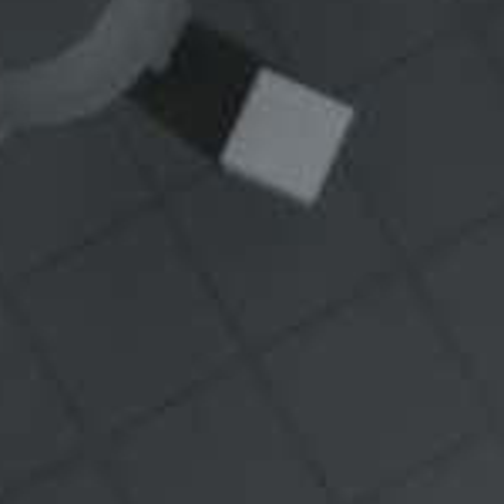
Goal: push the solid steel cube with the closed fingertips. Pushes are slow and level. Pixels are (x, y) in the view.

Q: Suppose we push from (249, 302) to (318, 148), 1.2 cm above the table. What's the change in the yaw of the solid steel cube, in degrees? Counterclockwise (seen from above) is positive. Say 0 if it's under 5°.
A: 31
